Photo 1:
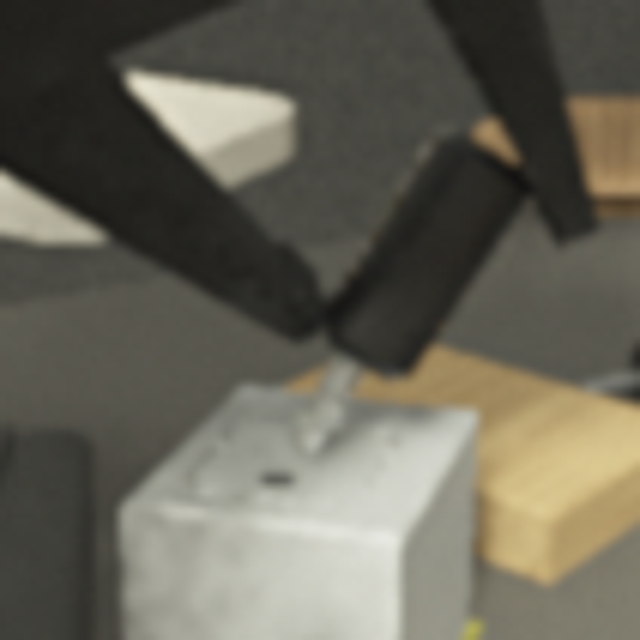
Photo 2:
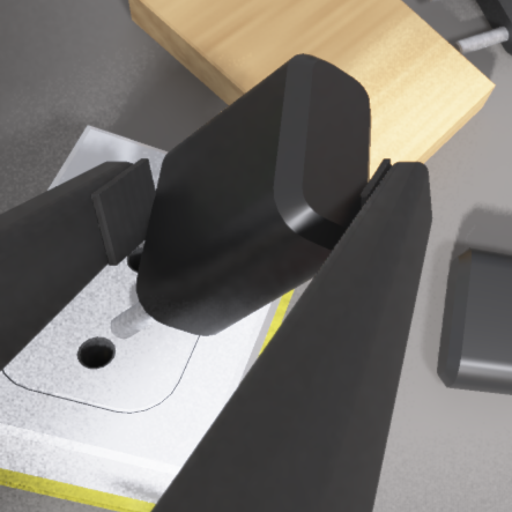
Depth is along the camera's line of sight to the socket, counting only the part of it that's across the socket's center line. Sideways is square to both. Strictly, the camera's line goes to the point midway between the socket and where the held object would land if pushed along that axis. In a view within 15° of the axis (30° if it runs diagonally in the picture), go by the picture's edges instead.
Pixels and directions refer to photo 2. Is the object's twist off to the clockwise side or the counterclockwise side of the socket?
counterclockwise

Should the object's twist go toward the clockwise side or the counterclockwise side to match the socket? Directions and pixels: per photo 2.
clockwise

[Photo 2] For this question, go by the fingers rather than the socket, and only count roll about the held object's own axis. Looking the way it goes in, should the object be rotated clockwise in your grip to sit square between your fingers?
Yes

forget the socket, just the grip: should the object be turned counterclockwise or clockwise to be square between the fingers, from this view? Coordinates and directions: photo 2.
clockwise

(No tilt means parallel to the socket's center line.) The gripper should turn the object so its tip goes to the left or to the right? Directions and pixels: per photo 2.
So the tip goes to the right.

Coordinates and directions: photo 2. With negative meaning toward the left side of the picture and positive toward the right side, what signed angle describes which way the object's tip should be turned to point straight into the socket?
+32.5°

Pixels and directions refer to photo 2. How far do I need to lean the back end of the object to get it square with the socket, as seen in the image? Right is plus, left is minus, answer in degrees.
-32.5°

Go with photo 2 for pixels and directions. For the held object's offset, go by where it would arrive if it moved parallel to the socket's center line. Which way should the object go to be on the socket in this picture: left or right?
left

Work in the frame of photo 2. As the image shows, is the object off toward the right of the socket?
Yes

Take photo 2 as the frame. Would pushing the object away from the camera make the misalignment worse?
Yes

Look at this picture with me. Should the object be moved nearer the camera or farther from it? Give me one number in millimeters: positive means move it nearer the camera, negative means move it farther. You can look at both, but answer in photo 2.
+3.1 mm

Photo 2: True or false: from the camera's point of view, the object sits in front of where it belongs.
False
